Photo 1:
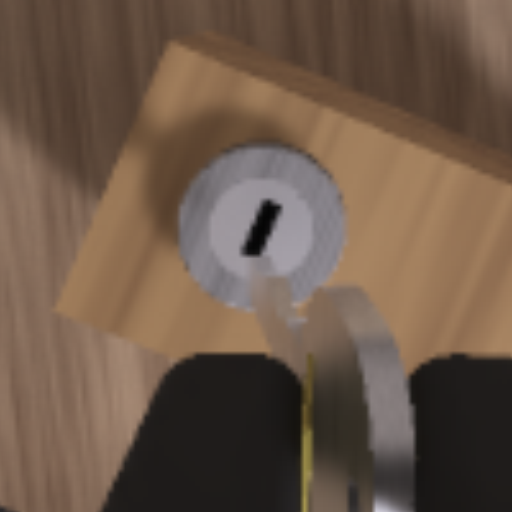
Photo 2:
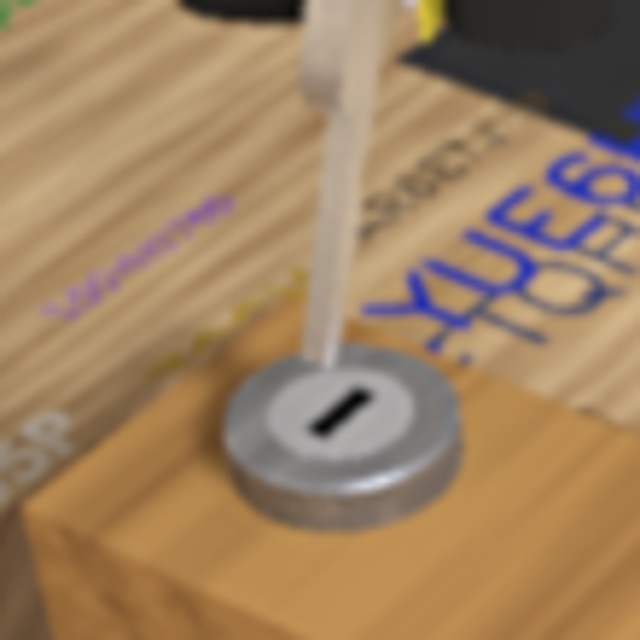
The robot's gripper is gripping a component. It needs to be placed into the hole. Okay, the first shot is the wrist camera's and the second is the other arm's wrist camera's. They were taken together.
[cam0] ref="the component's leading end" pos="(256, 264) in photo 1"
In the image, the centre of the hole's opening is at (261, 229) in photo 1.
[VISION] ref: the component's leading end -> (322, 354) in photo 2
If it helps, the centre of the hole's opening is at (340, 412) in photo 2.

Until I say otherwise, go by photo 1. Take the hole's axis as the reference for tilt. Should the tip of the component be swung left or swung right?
It should be swung right.
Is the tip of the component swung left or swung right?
It's swung left.
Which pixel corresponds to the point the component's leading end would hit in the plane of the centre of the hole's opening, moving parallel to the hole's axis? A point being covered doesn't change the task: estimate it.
(260, 249)
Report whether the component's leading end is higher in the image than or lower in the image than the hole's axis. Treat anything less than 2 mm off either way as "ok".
Lower
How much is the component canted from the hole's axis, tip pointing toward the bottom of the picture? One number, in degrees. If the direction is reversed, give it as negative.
-6.8
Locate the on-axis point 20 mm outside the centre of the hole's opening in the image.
(249, 265)
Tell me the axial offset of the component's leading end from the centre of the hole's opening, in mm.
8.5 mm
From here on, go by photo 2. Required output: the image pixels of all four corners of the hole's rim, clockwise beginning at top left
(303, 430), (355, 386), (378, 395), (325, 440)
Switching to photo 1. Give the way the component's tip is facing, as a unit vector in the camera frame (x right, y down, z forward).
[-0.29, -0.16, 0.94]
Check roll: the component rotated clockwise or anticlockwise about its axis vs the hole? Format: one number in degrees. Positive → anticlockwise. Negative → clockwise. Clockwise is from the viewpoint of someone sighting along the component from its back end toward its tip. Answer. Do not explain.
21.7
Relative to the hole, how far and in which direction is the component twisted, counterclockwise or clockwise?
It's twisted 21.7° counterclockwise.
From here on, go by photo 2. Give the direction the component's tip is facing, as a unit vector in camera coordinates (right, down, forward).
[-0.18, 0.58, 0.79]
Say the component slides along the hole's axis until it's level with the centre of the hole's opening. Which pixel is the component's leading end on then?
(332, 430)
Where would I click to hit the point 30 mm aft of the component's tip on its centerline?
(354, 95)
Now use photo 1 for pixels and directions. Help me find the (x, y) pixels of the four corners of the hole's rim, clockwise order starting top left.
(263, 197), (282, 205), (259, 261), (240, 253)
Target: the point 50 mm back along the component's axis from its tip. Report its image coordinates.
(360, 476)
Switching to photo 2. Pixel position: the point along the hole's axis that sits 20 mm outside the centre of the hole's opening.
(317, 229)
